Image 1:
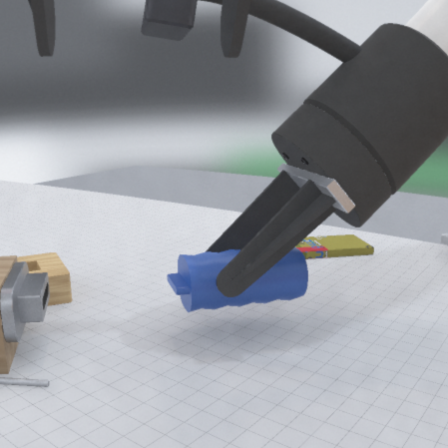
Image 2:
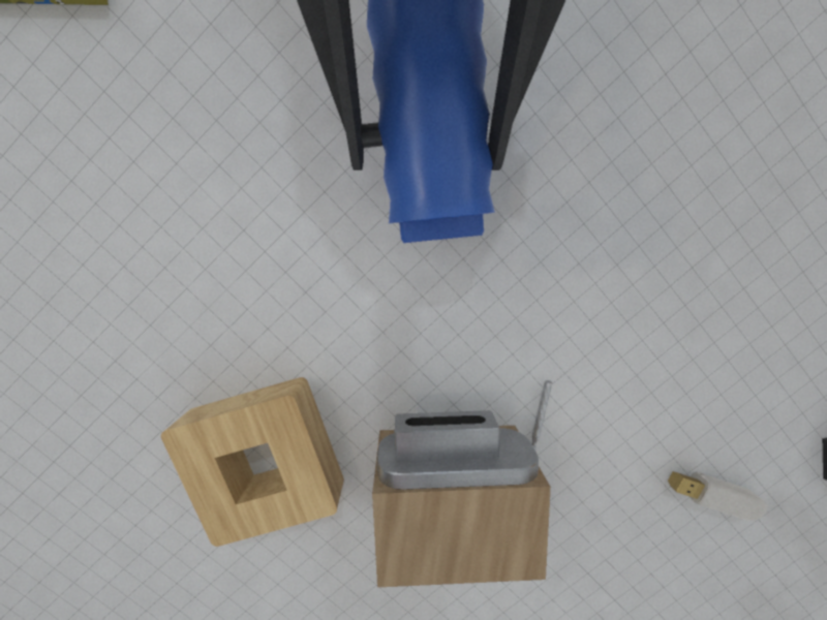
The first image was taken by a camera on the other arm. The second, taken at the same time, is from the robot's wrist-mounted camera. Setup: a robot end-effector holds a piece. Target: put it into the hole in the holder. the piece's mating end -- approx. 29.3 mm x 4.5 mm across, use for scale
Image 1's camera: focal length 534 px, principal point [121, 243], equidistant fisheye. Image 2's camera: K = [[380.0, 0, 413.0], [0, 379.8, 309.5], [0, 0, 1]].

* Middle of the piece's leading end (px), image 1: [171, 284]
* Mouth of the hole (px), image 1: [45, 295]
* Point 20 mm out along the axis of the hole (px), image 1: [81, 293]
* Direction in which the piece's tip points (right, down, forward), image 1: [-0.99, 0.09, -0.09]
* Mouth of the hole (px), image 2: [445, 420]
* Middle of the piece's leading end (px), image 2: [442, 239]
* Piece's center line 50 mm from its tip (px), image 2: [429, 82]
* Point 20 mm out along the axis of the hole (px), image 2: [444, 372]
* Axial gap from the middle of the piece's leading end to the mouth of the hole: 70.3 mm
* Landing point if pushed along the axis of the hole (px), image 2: [444, 423]
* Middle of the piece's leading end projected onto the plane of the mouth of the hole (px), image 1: [45, 292]

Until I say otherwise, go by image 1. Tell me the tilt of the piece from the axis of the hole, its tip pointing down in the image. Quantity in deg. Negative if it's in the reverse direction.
2

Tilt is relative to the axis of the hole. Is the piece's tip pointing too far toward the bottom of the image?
Yes

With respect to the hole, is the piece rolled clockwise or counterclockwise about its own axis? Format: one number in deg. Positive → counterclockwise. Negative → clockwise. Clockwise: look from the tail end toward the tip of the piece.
-2

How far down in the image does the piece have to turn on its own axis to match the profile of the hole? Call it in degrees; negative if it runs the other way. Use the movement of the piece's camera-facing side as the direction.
2

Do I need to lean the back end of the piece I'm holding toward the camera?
Yes.

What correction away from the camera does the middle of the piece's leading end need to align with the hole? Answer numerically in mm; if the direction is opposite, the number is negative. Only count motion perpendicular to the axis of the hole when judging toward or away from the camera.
0.2
